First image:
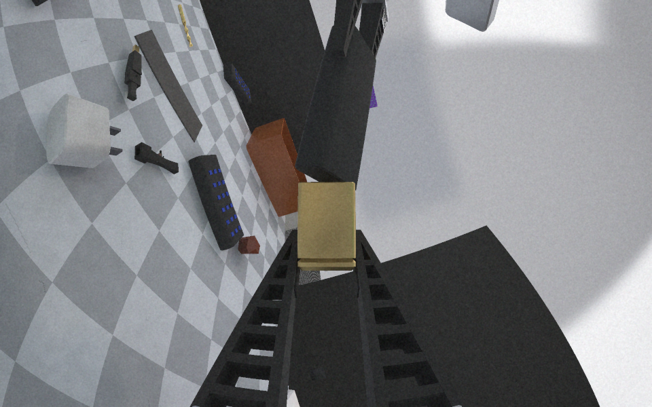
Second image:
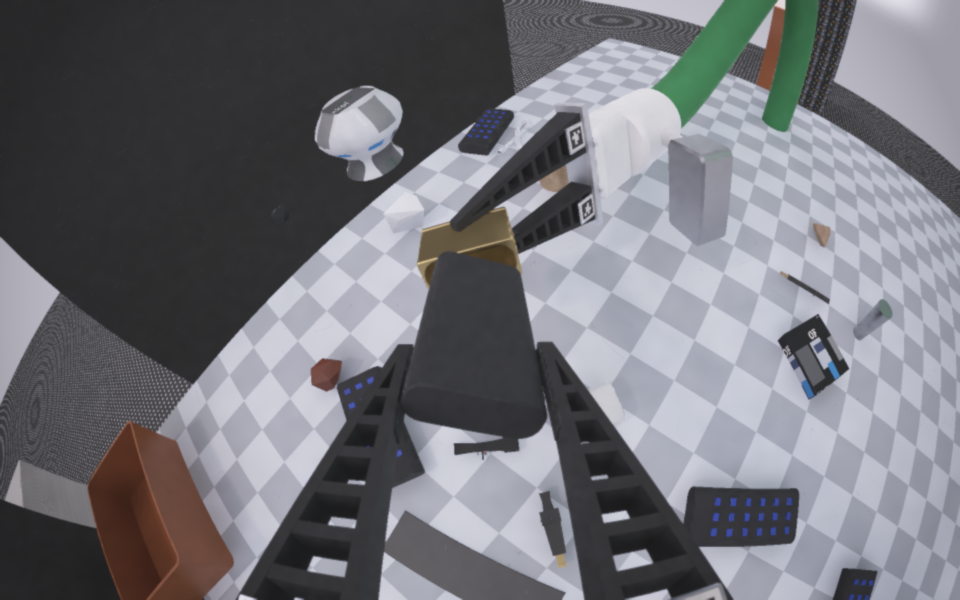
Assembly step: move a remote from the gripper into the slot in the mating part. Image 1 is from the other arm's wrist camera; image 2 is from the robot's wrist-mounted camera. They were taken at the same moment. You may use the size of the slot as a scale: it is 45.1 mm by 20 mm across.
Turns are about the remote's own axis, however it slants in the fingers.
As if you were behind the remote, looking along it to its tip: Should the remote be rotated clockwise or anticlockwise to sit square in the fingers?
Anticlockwise
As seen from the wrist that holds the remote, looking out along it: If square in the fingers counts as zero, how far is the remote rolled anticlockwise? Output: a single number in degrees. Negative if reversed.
-15.3
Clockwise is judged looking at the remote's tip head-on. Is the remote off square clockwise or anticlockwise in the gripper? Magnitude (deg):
Anticlockwise, 15.3°
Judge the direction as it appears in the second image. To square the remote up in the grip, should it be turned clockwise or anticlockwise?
Anticlockwise
